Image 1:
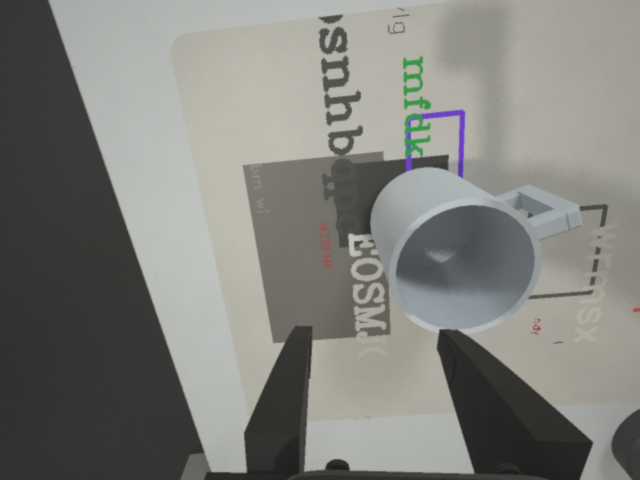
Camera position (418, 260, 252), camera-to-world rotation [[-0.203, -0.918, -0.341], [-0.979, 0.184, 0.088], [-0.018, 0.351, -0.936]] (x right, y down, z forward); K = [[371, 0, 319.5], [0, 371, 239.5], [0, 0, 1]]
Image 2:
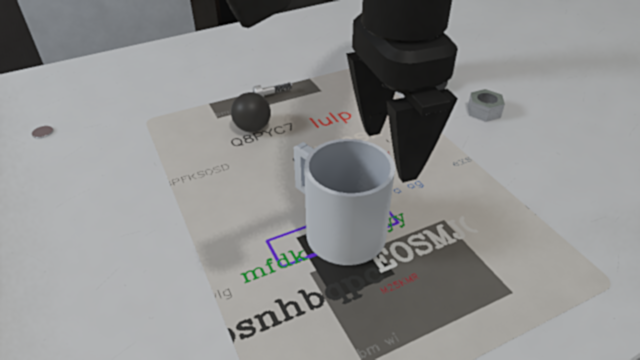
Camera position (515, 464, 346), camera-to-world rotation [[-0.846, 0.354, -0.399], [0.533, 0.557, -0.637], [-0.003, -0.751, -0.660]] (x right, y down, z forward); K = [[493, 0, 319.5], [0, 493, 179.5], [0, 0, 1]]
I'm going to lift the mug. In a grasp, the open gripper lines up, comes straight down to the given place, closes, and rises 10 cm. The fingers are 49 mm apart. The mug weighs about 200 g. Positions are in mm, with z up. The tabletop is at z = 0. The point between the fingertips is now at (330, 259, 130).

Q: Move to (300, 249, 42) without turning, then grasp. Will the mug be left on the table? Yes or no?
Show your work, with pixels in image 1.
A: Open fingertips: (343, 290) and (420, 292)
Their height above the table: 42 mm
Way in: a finger hits the mug at (438, 332).
Answer: Yes

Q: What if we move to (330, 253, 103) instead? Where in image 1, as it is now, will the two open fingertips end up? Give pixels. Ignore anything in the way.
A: (327, 299) and (434, 301)

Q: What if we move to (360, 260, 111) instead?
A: (297, 247) and (416, 250)

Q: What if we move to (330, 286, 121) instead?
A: (250, 334) and (367, 336)

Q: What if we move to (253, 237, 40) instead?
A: (372, 345) and (444, 347)

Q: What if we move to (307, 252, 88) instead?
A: (337, 321) and (432, 324)

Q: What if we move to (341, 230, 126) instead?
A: (380, 294) and (508, 297)

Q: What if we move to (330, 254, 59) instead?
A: (325, 260) and (411, 262)
